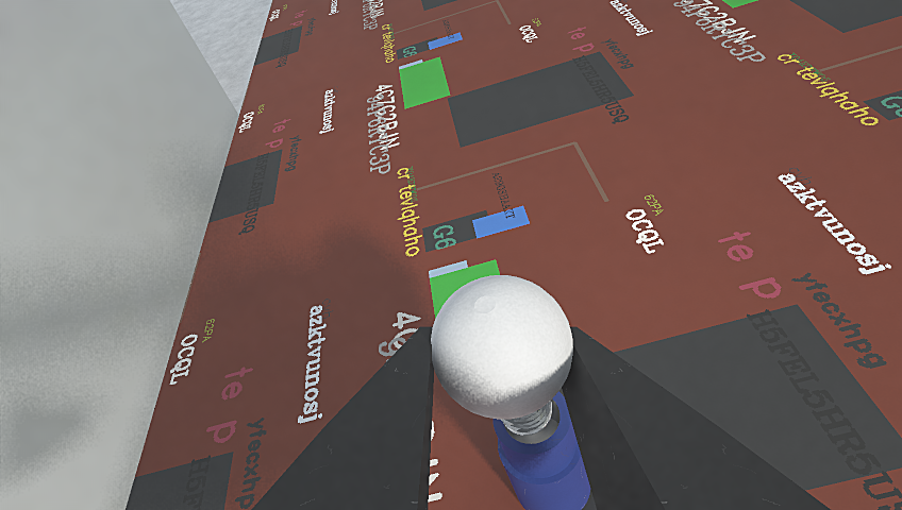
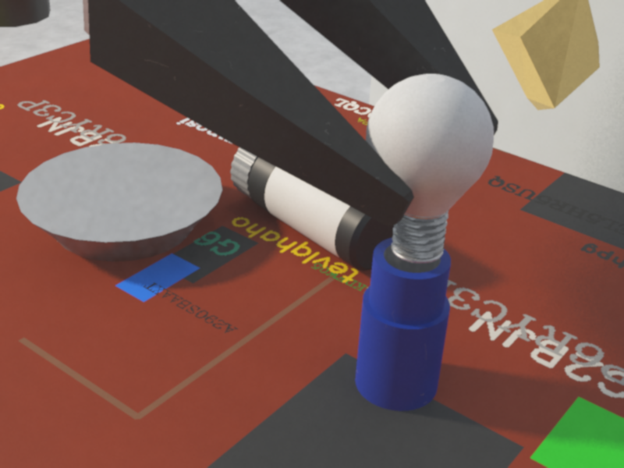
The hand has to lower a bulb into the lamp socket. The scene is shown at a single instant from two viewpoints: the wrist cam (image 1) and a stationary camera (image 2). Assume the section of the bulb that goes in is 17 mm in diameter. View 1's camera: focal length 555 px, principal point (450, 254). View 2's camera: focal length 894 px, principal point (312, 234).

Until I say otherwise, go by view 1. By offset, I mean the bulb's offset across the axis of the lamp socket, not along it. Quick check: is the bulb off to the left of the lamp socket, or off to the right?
It's off to the left.
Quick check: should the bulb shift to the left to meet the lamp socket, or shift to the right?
It should shift to the right.
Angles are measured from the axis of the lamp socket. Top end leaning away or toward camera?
toward
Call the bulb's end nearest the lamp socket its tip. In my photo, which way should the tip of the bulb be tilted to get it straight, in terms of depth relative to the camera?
Toward the camera
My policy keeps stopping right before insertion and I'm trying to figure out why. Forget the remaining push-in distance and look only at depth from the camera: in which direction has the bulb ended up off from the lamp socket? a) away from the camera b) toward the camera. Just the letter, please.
a
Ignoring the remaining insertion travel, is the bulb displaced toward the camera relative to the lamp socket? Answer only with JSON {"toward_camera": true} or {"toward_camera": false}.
{"toward_camera": false}
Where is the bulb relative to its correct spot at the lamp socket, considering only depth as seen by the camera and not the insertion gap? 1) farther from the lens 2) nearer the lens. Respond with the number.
1
